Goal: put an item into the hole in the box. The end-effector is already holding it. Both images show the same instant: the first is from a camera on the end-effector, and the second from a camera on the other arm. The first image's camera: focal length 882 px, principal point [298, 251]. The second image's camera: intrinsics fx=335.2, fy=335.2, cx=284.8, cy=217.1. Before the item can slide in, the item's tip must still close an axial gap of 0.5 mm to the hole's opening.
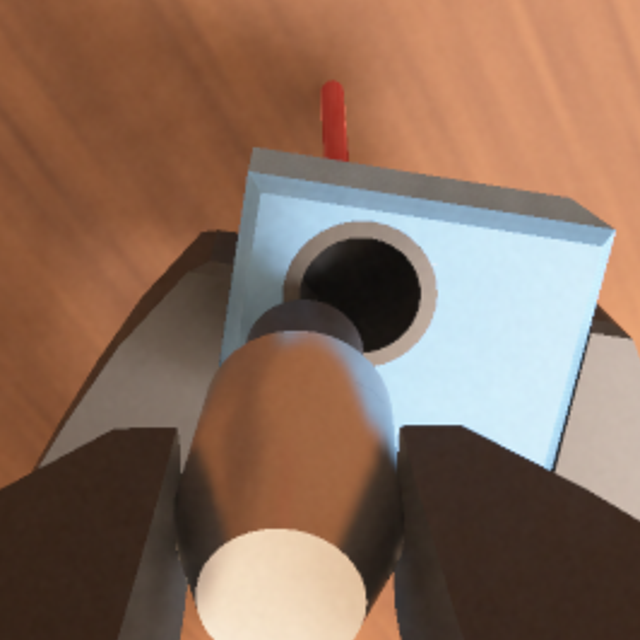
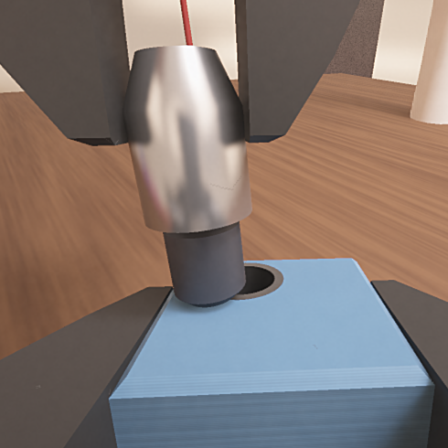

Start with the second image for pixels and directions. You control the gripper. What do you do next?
Tilt the item's back end 3.4° right and 2.7° to the far side, pivoting on its tip. Move the item 5 mm right and 5 mm to the far side. Then slide it straight in.
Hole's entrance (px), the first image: [360, 296]
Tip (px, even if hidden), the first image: [304, 347]
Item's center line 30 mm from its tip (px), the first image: [286, 535]
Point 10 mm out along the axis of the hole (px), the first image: [369, 333]
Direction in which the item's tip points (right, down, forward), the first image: [0.05, -0.32, 0.95]
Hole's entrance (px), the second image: [242, 279]
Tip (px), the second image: [211, 293]
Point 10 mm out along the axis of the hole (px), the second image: [239, 227]
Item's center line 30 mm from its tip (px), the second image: [184, 103]
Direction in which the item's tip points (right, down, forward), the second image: [0.06, 0.95, 0.32]
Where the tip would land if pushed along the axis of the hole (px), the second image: [212, 295]
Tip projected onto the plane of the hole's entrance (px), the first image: [304, 345]
